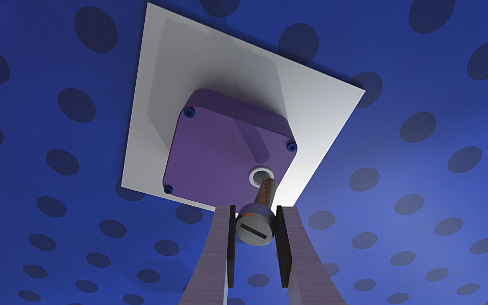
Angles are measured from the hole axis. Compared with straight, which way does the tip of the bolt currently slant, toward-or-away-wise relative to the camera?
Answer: Away from the camera

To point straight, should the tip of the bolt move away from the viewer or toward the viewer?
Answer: toward

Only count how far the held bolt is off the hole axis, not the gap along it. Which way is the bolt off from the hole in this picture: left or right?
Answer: right

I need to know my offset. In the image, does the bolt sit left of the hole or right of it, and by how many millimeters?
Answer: Right of it, 4.6 mm

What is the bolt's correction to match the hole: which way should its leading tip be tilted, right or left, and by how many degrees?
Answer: Left, 14 degrees

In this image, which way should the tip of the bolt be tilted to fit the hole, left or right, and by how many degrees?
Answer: Left, 14 degrees

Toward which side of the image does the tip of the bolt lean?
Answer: Right

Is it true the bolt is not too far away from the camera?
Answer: Yes

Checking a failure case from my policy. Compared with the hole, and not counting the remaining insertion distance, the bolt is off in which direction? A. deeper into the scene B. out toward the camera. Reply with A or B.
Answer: B
